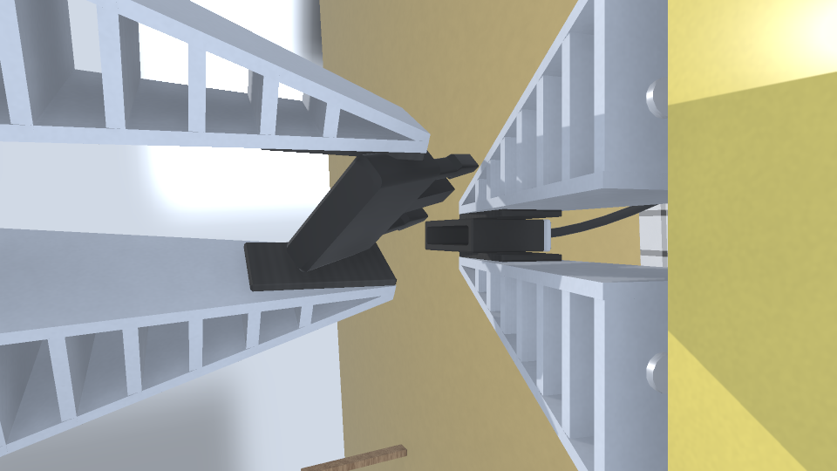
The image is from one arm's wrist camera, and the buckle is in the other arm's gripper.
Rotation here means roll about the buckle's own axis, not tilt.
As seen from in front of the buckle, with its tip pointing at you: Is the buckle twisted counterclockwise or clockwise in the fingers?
Counterclockwise

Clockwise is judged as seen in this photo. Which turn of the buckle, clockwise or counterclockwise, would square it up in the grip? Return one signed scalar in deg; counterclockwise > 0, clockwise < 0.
+28
